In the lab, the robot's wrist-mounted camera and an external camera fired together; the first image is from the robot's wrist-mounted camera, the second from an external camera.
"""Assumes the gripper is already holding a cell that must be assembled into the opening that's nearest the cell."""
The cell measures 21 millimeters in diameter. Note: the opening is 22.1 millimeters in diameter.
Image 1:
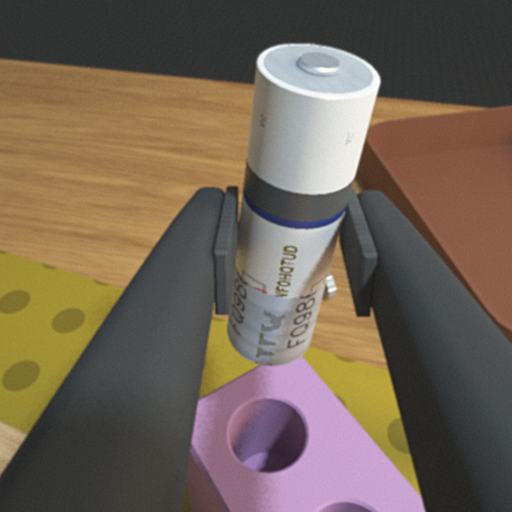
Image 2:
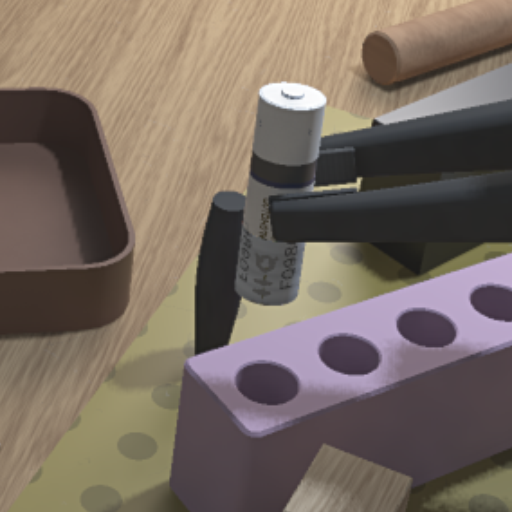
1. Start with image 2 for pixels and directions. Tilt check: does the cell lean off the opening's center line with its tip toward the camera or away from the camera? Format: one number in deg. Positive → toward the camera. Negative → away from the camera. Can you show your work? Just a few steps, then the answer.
If it were straight, the cell would be seen about 54° from end-on
It's seen about 60° from end-on
Its upper end leans 60 - 54 = 6° away from the camera, so its tip points toward the camera
So: 6

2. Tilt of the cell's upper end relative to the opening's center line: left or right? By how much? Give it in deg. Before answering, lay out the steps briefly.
Tip at x=266, y=290
50 mm back along its center line: x=284, y=153
If it were straight, that would be at x=286, y=162
The difference has a component of 3.0 px left
At about 3.19 px/mm, that's 3.0 / 3.19 = 0.9 mm
Its upper end leans asin(0.9 / 50) = 1° that way, so its tip points right
So: 1° left

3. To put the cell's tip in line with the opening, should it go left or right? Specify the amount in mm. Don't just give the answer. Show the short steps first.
Tip at x=266, y=290, opening at x=267, y=382
Gap along the axis ≈ 38.7 mm
Pushed straight in, it lands at x=252, y=380
Its miss has a component of 14.9 px left
Scale that way ≈ 2.92 px/mm
Offset = 14.9 / 2.92 = 5.1 mm
So: 5.1 mm right
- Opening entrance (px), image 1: x=267, y=432
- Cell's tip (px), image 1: x=269, y=330
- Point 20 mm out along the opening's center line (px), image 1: x=268, y=392
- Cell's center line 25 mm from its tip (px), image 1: x=282, y=258
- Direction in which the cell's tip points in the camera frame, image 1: [-0.13, 0.79, 0.60]
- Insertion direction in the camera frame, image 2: [-0.10, 0.84, 0.54]
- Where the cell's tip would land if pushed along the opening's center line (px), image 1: x=268, y=415
